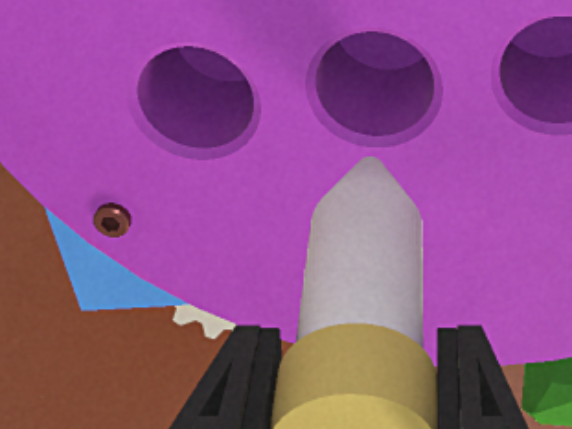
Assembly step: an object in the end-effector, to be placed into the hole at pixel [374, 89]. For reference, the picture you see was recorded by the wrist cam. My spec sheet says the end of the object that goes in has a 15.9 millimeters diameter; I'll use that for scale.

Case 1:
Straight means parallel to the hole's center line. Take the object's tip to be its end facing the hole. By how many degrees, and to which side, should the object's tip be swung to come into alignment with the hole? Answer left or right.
4 degrees, right
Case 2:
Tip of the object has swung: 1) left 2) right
1
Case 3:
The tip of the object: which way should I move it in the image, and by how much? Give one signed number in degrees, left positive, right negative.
-4°
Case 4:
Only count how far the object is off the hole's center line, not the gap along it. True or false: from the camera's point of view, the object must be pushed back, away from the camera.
False
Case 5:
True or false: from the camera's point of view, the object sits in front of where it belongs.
False
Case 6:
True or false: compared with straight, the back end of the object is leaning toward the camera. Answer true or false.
false
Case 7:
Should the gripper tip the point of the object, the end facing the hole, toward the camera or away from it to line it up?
Away from it
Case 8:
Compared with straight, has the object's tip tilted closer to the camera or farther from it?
Closer to the camera.
